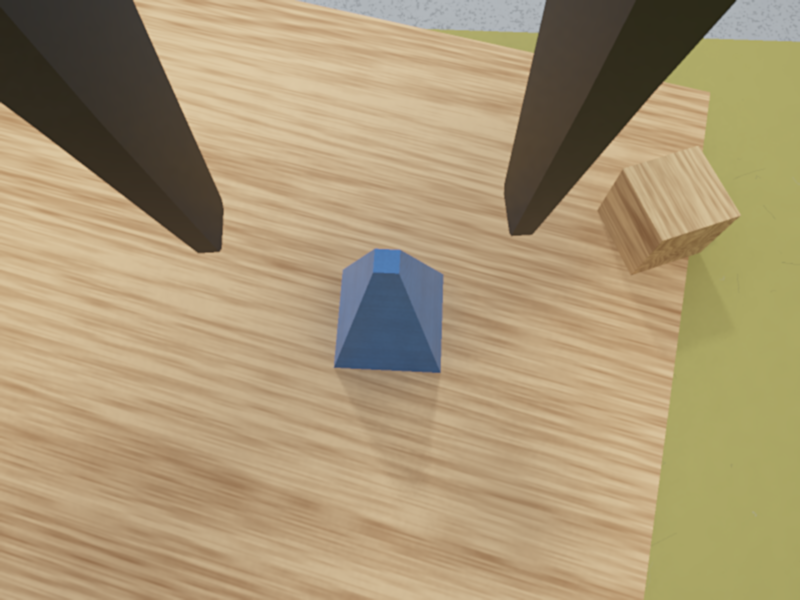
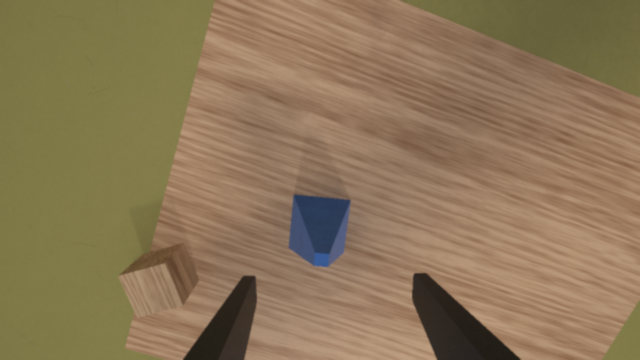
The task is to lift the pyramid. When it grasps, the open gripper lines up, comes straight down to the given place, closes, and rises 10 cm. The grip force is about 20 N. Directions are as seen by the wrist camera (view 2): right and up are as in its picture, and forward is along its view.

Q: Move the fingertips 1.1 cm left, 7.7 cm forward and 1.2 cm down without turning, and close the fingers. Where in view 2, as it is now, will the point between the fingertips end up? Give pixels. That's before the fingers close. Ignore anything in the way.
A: [313, 268]

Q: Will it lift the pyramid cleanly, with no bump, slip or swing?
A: No
